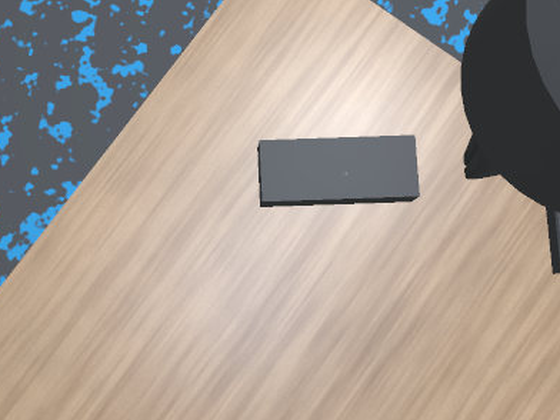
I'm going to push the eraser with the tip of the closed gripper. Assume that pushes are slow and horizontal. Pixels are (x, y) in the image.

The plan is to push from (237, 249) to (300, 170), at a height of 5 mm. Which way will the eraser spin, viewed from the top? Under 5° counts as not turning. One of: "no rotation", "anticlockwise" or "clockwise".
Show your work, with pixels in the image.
In the image, it goes mostly up.
The center of mass is at (336, 171).
The push's line passes left of the center of mass.
Pushing up, left of the center of mass, turns it clockwise.
Answer: clockwise
